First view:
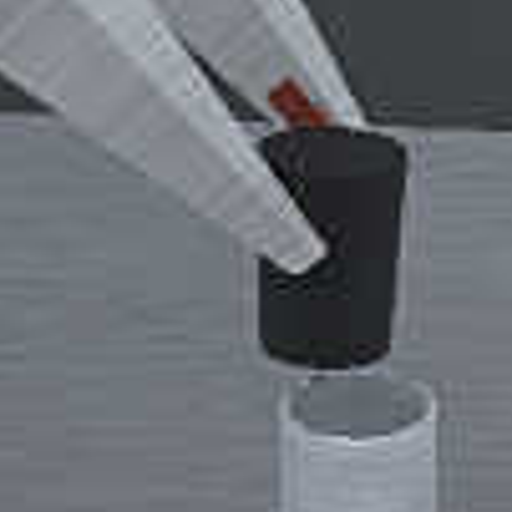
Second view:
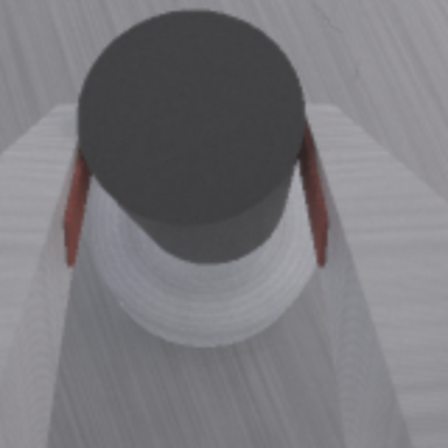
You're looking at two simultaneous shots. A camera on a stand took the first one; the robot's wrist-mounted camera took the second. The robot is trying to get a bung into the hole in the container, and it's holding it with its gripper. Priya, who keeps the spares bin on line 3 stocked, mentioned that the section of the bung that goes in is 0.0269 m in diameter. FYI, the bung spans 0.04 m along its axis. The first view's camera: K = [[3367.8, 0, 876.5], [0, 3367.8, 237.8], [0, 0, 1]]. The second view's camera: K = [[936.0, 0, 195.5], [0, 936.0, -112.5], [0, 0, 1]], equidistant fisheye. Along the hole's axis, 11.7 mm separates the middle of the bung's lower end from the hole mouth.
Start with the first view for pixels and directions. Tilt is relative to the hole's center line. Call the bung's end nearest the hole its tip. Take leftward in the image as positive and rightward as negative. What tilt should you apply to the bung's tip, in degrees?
-2°

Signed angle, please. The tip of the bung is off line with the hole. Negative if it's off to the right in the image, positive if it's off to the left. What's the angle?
2°

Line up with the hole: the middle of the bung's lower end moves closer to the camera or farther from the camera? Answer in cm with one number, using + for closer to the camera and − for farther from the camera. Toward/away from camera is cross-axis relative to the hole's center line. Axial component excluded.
+0.29

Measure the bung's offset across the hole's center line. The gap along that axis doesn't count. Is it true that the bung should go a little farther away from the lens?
No

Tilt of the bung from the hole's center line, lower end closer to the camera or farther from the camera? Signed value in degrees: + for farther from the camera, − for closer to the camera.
-4

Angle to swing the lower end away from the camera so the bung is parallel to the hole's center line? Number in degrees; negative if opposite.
+4
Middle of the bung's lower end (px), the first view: (325, 344)
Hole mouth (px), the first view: (358, 404)
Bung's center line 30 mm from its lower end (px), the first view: (330, 199)
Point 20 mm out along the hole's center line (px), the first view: (359, 312)
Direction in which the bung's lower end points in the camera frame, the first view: [-0.09, 0.93, 0.35]
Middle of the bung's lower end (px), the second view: (210, 189)
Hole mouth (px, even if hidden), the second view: (209, 166)
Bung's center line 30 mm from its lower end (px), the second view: (196, 136)
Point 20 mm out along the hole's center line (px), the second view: (211, 133)
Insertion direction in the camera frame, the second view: [0.00, 0.53, 0.85]
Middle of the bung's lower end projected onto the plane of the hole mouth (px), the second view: (209, 205)
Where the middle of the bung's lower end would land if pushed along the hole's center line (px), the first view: (325, 397)

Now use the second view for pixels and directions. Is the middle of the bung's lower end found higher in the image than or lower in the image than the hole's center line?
Lower
